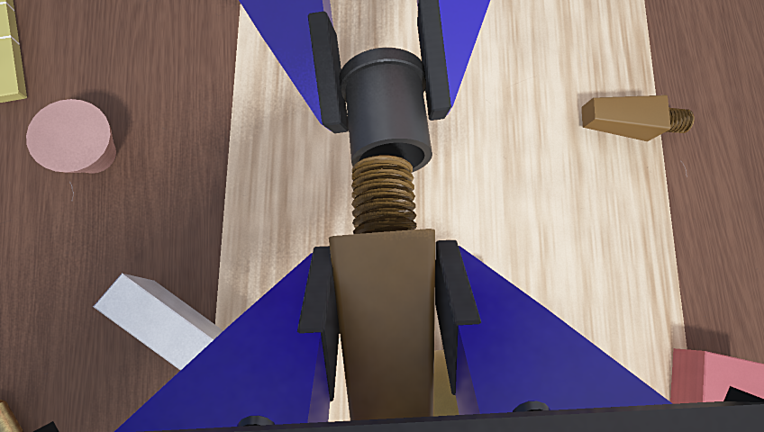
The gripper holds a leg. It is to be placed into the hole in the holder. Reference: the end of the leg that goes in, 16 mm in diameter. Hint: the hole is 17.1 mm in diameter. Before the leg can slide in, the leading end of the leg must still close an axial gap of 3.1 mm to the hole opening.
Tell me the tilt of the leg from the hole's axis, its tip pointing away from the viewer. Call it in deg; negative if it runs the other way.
-1

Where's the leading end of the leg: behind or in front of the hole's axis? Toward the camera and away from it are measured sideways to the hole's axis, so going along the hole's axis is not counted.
in front

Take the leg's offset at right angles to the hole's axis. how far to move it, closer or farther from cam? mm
farther, 1.6 mm

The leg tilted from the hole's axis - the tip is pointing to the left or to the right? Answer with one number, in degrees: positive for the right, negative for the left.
3

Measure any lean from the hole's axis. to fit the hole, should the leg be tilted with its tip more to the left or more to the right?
left
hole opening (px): (392, 159)
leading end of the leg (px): (381, 168)
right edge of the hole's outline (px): (424, 155)
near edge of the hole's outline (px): (390, 143)
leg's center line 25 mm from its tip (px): (386, 263)
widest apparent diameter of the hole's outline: 66 px
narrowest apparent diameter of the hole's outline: 31 px
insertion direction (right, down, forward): [-0.10, -0.93, 0.36]
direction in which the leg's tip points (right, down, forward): [-0.05, -0.94, 0.35]
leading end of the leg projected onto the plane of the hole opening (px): (380, 157)
